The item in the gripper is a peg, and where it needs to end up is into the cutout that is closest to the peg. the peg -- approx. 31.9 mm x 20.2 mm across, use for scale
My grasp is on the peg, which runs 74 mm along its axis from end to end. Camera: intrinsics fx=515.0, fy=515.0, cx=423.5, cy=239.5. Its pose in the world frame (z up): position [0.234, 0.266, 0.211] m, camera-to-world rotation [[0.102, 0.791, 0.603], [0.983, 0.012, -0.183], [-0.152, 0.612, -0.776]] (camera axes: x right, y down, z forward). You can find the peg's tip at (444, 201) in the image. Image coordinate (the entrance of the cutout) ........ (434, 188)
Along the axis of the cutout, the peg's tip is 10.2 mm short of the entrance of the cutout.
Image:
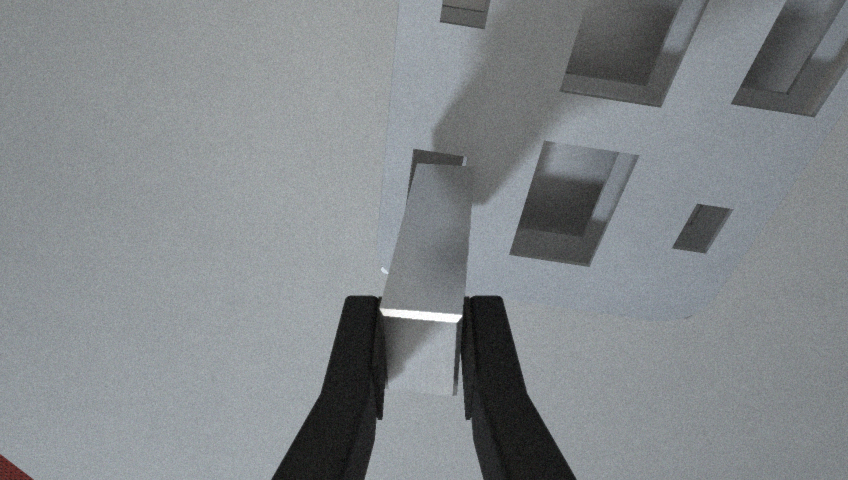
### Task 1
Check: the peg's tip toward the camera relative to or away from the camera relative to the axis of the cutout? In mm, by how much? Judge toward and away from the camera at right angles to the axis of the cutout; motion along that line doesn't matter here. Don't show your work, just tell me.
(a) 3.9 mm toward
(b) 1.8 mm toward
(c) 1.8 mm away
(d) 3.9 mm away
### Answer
b

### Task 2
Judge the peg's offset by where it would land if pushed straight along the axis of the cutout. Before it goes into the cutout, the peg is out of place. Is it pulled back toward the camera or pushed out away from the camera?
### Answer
Pulled back

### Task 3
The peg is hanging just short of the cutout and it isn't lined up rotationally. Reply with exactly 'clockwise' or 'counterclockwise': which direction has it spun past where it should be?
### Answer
counterclockwise

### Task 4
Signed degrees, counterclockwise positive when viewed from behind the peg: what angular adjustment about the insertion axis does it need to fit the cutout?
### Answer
-7

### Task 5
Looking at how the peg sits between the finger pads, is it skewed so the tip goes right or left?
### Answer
right

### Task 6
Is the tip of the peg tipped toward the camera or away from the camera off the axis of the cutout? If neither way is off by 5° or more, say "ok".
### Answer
ok

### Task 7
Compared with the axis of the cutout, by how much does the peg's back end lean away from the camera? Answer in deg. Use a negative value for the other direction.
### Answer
-1

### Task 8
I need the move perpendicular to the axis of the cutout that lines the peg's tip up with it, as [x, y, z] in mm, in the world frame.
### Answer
[1.0, -4.5, 0.3]

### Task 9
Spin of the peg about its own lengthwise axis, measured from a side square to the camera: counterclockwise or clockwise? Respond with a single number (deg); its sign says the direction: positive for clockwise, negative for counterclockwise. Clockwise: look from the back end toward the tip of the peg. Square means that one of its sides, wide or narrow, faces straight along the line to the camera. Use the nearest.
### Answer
-6

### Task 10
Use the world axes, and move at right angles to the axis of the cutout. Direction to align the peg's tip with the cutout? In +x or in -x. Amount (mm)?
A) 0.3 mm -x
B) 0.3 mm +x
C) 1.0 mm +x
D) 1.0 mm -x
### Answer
C

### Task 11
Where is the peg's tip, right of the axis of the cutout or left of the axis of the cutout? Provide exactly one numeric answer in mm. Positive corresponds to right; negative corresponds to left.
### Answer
4.3

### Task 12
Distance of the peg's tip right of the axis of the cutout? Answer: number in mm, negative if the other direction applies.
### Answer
4.3

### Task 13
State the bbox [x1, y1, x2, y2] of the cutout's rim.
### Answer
[404, 148, 468, 225]

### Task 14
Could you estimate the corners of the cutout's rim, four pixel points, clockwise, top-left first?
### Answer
(413, 148), (468, 156), (453, 225), (404, 217)

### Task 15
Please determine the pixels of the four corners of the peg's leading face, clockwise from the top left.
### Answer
(420, 164), (471, 167), (466, 234), (421, 231)

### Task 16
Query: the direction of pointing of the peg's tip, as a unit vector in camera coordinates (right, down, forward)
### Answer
[0.12, -0.61, 0.78]

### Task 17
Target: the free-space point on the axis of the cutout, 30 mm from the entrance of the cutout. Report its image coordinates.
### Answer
(429, 236)

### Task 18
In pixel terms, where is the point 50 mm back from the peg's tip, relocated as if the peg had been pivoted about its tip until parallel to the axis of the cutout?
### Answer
(436, 296)

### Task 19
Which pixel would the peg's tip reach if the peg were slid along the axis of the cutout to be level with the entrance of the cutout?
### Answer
(446, 186)
